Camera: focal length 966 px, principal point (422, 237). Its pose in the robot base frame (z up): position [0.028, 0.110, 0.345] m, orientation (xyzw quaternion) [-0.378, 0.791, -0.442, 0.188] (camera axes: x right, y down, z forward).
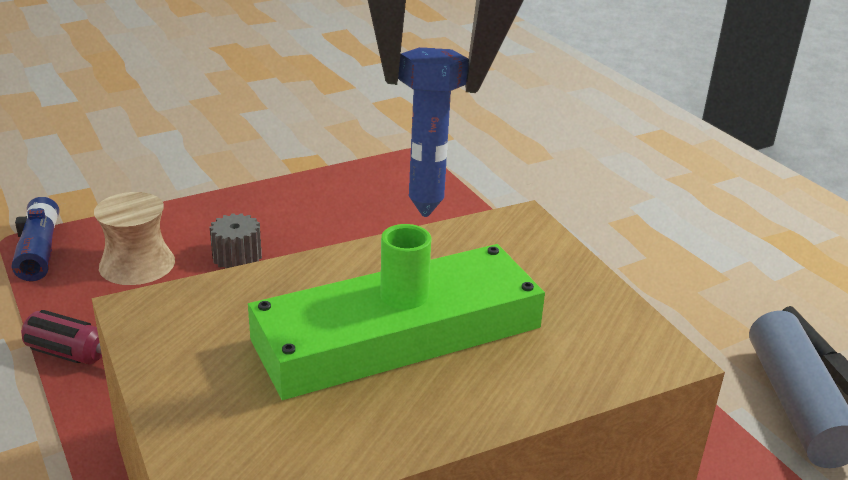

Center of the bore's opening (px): (406, 236)
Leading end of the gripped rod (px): (425, 215)
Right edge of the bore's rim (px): (425, 237)
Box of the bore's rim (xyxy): [387, 226, 425, 247]
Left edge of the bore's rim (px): (387, 235)
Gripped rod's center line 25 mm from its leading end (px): (428, 154)
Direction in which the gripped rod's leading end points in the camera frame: [-0.05, 0.90, 0.44]
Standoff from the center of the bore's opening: 16.2 mm
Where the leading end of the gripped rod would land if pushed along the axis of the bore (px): (423, 250)
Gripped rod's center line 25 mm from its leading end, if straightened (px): (427, 157)
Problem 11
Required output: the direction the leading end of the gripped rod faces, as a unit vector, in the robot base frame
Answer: [-0.08, 0.08, -0.99]
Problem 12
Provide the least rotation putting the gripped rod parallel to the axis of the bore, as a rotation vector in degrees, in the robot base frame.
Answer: [-5, -5, 0]
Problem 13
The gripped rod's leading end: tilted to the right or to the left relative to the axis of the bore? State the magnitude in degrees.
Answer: 1 degree left
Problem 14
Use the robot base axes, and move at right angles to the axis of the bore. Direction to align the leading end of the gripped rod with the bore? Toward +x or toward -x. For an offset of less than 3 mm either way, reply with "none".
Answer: +x
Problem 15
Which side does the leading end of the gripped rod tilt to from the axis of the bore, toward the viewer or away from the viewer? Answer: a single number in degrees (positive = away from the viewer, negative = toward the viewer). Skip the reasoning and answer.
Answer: -7
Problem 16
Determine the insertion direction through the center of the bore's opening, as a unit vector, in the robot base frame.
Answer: [0.00, 0.00, -1.00]
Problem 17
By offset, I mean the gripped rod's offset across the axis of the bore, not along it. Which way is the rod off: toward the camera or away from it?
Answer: Toward the camera, 9.6 mm.
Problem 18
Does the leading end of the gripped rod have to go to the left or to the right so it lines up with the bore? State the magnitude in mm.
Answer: 7.2 mm left
